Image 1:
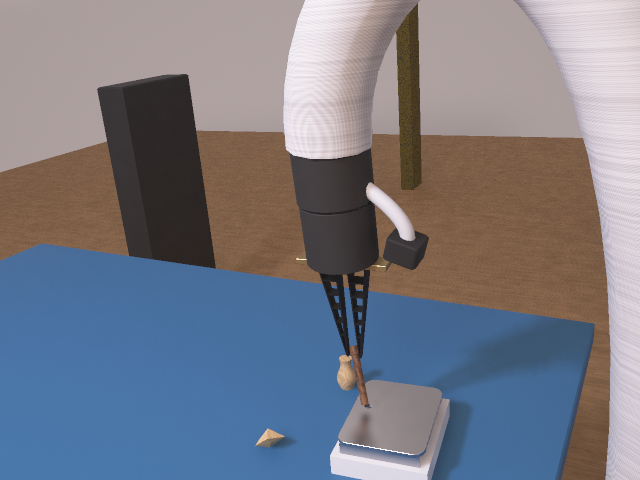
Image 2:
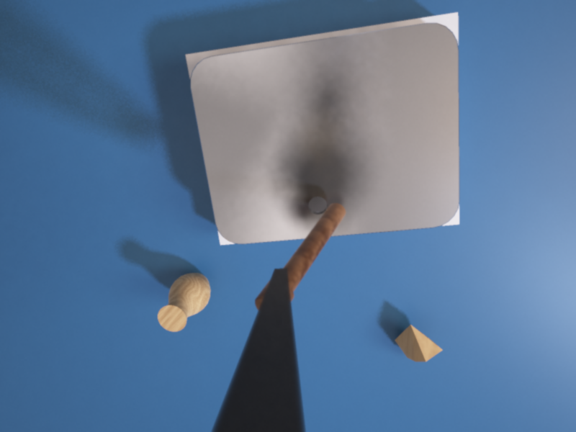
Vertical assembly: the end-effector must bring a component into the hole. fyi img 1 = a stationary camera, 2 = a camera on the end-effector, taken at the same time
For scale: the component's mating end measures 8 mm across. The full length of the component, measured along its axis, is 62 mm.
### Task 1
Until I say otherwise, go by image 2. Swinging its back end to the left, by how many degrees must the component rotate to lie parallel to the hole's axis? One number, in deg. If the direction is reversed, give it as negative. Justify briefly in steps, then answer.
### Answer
Tip at (338, 209)
30 mm back along its center line: (308, 250)
If it were straight, that would be at (340, 230)
The difference has a component of 31.0 px to the left
At about 2.64 px/mm, that's 31.0 / 2.64 = 11.7 mm
Its back end leans asin(11.7 / 30) = 23° that way, so its tip points to the right
Final answer: -23
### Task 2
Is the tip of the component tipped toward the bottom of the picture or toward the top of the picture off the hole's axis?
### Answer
Up
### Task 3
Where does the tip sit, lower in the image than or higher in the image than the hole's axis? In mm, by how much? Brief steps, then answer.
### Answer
Tip at (338, 209), hole at (317, 205)
Gap along the axis ≈ 7.7 mm
Pushed straight in, it lands at (337, 205)
Its miss has a component of 1.1 px toward the top of the picture
Scale that way ≈ 2.08 px/mm
Offset = 1.1 / 2.08 = 0.5 mm
Final answer: 0.5 mm higher
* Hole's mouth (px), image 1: (368, 406)
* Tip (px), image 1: (365, 404)
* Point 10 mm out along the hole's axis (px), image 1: (368, 397)
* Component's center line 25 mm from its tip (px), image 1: (360, 380)
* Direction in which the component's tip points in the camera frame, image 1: [0.18, 0.97, -0.18]
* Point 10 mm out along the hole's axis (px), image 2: (317, 211)
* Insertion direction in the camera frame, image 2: [0.10, -0.28, 0.96]
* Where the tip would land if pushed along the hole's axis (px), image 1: (365, 410)
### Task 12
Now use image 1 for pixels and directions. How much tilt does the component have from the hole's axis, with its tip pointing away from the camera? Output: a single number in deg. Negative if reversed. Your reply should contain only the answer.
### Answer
-30
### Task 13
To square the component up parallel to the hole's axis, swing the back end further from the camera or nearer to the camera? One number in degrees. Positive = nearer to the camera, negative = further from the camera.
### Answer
30
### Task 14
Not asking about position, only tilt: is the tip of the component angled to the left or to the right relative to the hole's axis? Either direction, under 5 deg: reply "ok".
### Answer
Right
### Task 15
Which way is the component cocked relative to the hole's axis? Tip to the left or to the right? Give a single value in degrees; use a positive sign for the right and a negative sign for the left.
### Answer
8
